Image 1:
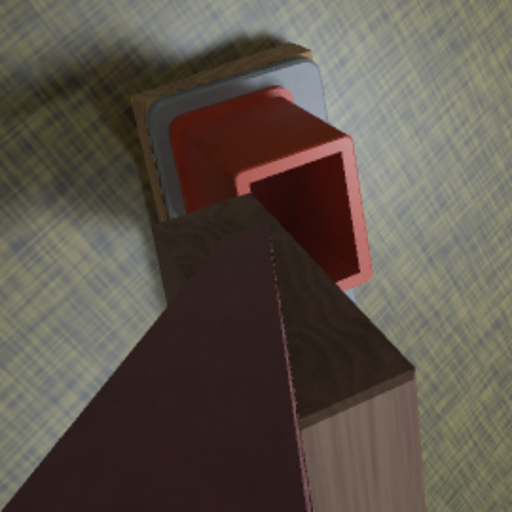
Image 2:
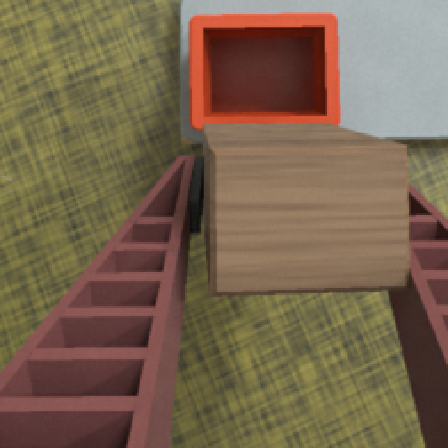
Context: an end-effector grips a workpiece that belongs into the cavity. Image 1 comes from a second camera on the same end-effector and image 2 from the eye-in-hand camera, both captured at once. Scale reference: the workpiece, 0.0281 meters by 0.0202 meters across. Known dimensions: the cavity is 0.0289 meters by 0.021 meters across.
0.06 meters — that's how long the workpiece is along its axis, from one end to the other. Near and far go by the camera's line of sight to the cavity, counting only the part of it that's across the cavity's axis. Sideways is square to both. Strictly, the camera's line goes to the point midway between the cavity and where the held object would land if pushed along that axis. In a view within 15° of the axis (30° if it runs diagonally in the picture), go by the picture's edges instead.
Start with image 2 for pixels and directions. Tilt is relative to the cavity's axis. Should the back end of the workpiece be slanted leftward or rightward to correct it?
It should be slanted leftward.
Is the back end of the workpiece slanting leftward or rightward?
It slants rightward.
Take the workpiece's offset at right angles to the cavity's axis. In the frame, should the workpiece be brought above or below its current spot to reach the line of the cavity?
Above
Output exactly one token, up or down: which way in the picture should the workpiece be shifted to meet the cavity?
up
